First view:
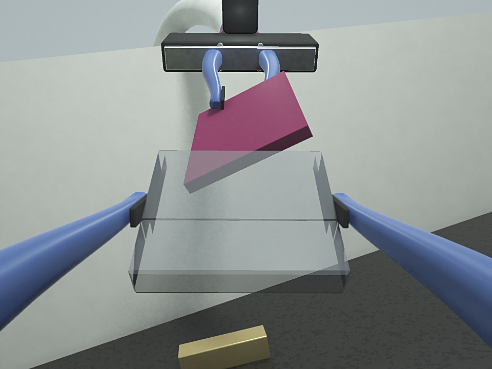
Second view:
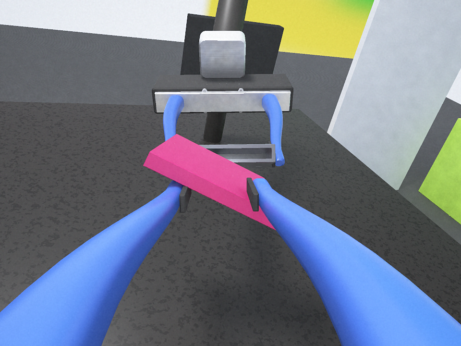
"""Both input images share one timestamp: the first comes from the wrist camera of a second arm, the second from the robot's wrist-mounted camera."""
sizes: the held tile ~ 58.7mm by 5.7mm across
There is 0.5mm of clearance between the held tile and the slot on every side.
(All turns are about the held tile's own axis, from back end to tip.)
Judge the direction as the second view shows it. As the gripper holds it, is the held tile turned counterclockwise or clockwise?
clockwise
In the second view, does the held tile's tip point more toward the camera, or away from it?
away
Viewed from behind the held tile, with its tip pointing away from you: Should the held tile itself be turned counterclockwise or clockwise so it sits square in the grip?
counterclockwise
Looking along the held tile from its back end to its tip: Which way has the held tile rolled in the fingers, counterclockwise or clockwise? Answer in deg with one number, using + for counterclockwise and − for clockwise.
-28
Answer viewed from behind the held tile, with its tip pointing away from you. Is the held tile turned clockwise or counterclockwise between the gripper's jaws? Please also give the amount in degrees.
clockwise, 28 degrees
